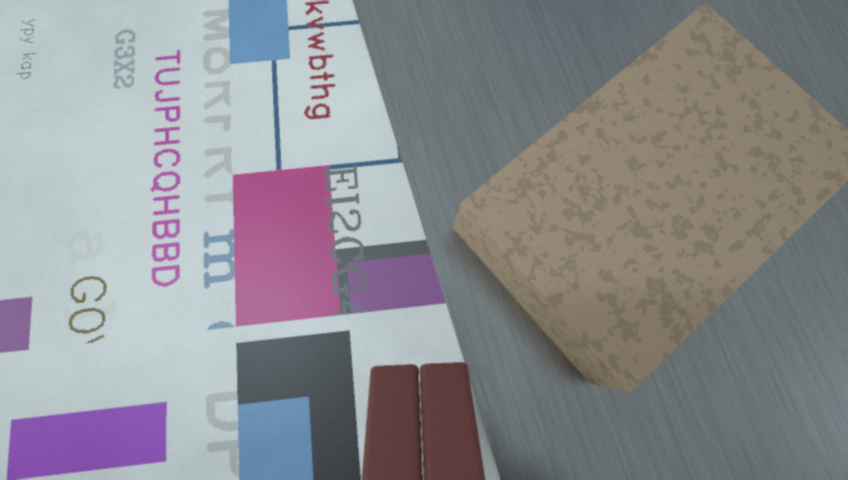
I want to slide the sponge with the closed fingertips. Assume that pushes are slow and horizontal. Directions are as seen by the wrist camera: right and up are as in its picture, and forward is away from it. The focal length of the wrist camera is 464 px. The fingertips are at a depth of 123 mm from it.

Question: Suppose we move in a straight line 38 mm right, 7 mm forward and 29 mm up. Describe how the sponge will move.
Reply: It slides along with almost no turn.

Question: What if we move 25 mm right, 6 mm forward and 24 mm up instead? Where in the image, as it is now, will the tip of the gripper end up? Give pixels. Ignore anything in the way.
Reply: (508, 299)
